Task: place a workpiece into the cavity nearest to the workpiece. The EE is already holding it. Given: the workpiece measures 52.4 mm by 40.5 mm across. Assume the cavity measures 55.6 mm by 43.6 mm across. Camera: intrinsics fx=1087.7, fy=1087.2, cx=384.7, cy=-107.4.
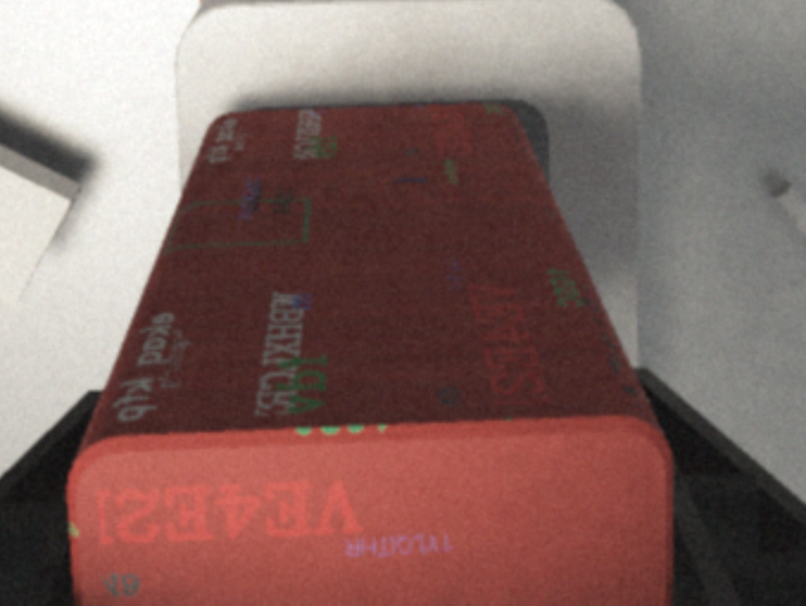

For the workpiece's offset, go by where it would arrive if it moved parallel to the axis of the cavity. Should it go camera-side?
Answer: No.
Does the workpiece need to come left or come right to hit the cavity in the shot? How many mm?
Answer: Right, 4.4 mm
